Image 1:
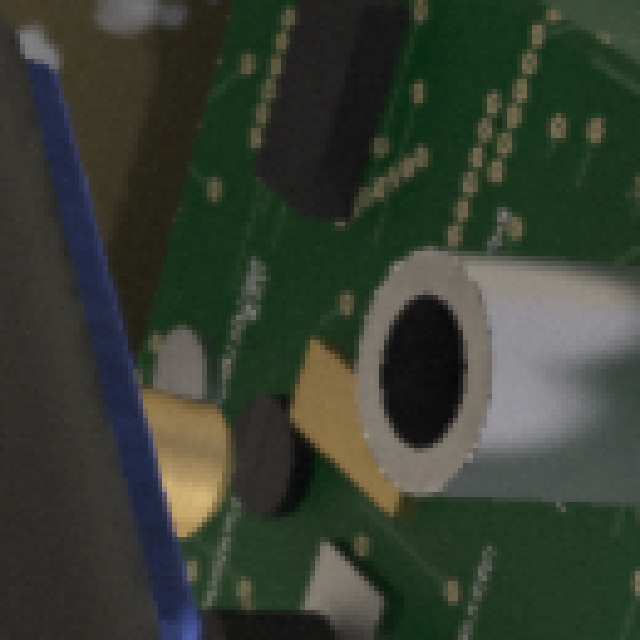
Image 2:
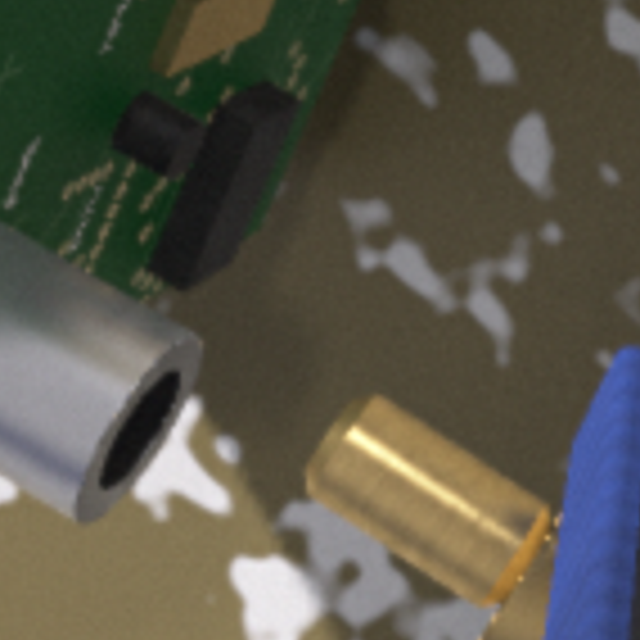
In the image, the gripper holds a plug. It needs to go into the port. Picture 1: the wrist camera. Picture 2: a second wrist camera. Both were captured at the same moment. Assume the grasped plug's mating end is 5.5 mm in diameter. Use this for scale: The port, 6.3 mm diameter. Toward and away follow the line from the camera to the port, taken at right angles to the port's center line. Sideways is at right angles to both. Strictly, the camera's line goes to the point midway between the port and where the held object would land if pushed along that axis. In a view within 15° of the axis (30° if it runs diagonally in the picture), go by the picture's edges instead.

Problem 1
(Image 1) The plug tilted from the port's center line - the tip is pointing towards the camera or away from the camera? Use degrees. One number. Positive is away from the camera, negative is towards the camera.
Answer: -3.2

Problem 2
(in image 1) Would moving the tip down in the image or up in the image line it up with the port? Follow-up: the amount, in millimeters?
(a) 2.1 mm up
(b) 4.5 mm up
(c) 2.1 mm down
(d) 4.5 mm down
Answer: b

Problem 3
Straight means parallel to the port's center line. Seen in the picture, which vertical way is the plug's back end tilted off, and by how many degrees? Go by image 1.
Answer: Up, 9.8°

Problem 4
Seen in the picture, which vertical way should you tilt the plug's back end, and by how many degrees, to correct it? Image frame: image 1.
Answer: Down, 9.8°

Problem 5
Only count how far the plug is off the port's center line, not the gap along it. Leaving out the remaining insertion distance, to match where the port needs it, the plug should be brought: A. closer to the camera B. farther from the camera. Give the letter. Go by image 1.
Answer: A

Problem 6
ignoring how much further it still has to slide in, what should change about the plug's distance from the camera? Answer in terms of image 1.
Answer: make it closer
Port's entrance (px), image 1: [423, 371]
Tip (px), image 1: [209, 473]
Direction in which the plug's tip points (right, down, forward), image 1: [0.92, 0.23, 0.30]
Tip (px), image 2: [329, 434]
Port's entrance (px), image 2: [140, 429]
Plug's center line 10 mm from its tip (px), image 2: [509, 553]
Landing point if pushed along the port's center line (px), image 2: [174, 344]
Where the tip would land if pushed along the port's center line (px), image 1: [394, 482]

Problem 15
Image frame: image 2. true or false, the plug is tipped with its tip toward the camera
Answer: true

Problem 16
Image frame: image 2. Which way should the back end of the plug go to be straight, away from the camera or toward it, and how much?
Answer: Toward the camera, 9.8 degrees.
